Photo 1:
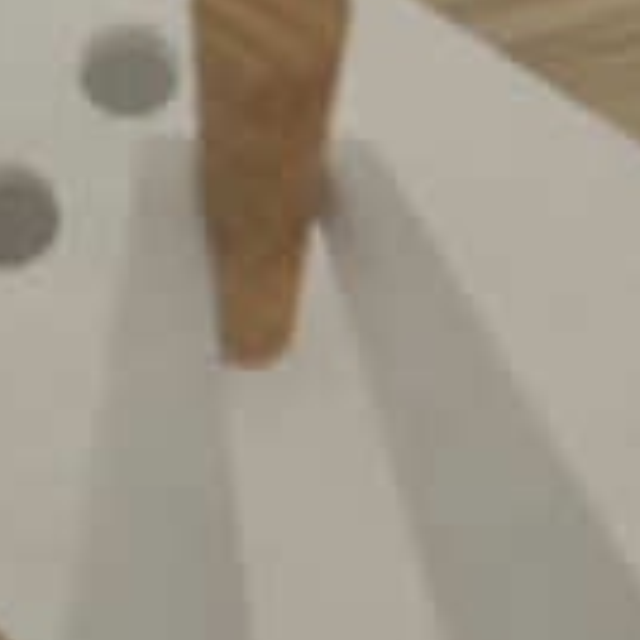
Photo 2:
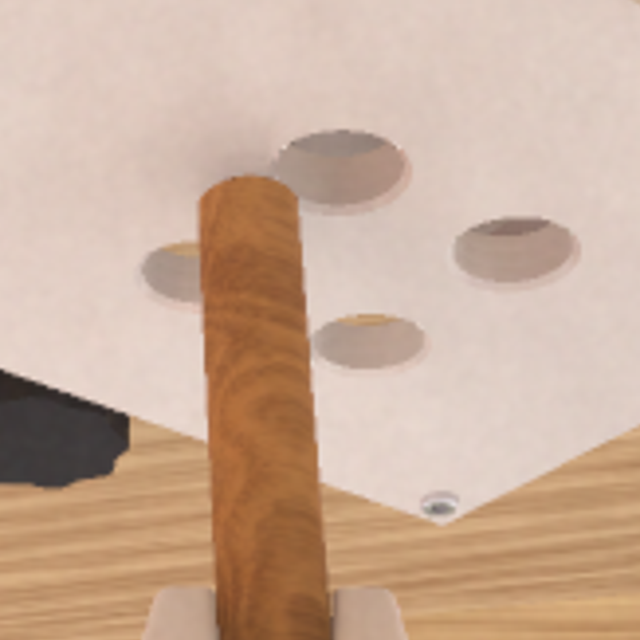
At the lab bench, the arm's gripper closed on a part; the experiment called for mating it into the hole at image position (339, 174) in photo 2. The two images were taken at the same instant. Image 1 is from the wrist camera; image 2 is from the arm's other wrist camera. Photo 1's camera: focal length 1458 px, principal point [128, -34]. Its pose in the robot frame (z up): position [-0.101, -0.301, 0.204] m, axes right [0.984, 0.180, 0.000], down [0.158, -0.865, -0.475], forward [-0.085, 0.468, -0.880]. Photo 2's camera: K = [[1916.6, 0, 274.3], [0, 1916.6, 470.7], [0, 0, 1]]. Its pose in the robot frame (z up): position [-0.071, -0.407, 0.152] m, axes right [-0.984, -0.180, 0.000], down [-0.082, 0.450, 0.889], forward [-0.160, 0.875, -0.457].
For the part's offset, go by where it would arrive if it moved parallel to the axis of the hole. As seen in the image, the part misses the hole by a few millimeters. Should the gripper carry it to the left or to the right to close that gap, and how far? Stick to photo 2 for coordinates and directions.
To the right, 8.9 mm
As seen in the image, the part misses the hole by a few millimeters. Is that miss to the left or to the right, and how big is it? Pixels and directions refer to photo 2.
To the left, 8.9 mm
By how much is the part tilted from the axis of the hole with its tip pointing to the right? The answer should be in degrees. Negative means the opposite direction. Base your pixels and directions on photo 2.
-3.3
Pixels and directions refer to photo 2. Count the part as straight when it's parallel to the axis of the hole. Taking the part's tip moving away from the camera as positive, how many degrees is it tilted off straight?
1.5°
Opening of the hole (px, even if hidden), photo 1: [167, 335]
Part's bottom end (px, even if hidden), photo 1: [248, 325]
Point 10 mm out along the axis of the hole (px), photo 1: [169, 310]
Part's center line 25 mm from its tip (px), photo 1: [253, 263]
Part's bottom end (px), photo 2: [247, 202]
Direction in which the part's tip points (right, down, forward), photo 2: [-0.06, -0.88, 0.48]
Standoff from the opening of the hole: 3.1 mm
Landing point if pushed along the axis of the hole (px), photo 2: [247, 176]
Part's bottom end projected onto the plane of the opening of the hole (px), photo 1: [246, 333]
